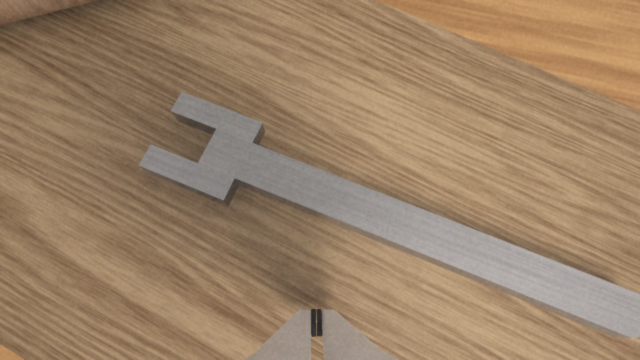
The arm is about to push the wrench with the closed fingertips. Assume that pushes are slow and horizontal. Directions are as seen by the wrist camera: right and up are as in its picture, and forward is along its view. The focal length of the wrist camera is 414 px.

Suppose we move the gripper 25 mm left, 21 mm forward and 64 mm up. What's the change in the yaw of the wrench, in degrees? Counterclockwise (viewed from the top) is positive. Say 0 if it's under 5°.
-11

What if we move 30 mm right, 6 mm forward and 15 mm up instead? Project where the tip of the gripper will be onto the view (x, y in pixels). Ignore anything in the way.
(394, 269)

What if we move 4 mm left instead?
(306, 314)
